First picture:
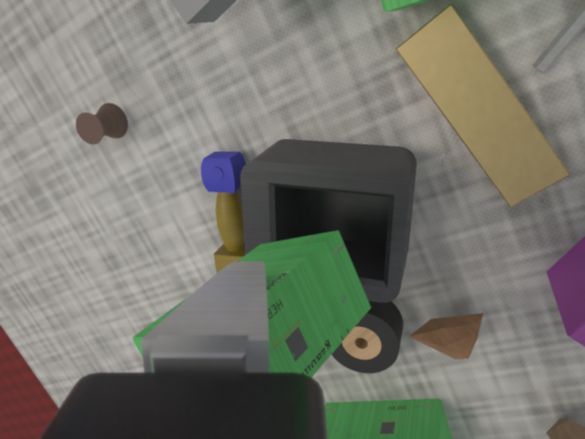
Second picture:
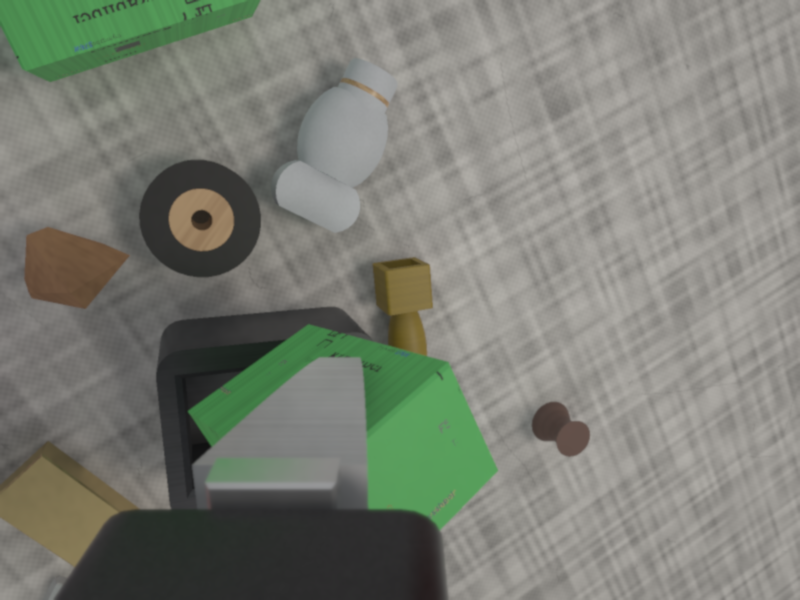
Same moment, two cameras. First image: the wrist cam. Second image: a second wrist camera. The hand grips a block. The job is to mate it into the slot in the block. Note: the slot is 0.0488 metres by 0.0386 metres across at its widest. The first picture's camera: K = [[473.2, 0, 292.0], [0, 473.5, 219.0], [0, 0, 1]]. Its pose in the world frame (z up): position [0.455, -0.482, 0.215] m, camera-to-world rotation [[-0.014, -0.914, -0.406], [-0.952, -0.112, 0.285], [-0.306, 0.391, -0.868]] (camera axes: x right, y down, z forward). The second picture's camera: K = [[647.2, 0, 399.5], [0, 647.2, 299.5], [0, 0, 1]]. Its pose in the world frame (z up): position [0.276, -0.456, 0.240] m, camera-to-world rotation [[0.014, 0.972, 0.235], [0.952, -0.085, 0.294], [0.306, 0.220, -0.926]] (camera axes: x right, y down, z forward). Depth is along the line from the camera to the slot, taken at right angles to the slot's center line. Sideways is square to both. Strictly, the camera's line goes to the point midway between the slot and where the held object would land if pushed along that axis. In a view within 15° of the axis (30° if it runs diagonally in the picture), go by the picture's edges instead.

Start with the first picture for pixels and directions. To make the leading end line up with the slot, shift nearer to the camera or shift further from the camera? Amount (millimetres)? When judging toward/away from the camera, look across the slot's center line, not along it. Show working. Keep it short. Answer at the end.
The first picture: leading end at [313, 273], slot at [328, 235]
The second picture: leading end at [276, 408], slot at [265, 426]
Let g be the gap along the axis, d the offset away from the first picture's camera, and s the offset to the right in the first picture
s ≈ 2.3 mm
In the first picture it looks 16.4 mm out along the axis: 0.48 g + 0.87 d - 0.01 s = 16.4
In the second picture it looks -4.3 mm out along the axis: 0.41 g - 0.74 d - 0.53 s = -4.3
Solving: g = 13.3 mm, d = 11.5 mm
Final answer: 11.5 mm nearer

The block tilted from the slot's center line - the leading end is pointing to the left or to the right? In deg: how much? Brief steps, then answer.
Leading end at [313, 273]
20 mm back along its center line: [284, 299]
If it were straight, that would be at [299, 299]
The difference has a component of 12.7 px to the left
At about 2.64 px/mm, that's 12.7 / 2.64 = 4.8 mm
Its tail end leans asin(4.8 / 20) = 14° that way, so its leading end points to the right
Final answer: 14° right

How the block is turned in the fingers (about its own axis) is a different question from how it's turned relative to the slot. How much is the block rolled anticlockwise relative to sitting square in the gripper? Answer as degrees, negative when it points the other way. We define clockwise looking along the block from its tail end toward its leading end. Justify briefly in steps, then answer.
Across its leading end, its midline runs from [298, 238] to [328, 306]
Square in the fingers, that would run from [310, 239] to [316, 304]
So it's rolled about 22° anticlockwise
Final answer: 22

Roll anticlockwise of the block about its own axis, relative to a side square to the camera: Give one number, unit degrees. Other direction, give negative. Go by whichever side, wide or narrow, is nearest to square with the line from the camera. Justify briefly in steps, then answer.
Across its leading end, its midline runs from [298, 238] to [328, 306]
Square to the camera, that would run from [287, 244] to [339, 302]
So it's rolled about 26° clockwise
Final answer: -26

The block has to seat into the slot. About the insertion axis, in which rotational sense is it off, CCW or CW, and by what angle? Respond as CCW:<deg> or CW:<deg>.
CCW:25

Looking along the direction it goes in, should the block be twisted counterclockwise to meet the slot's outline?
No.

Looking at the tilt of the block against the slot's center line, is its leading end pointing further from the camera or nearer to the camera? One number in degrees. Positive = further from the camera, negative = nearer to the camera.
-13

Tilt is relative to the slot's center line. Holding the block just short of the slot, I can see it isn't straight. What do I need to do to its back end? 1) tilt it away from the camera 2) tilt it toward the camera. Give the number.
2
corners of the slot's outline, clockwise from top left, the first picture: [272, 187], [389, 199], [382, 283], [275, 267]
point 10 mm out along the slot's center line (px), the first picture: [322, 246]
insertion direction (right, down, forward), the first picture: [0.31, -0.39, 0.87]
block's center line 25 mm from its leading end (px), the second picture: [315, 429]
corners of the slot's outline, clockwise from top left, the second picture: [181, 380], [335, 362], [339, 468], [192, 492]
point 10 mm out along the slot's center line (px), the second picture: [268, 439]
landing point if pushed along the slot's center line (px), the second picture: [271, 393]
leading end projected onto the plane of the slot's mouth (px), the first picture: [321, 258]
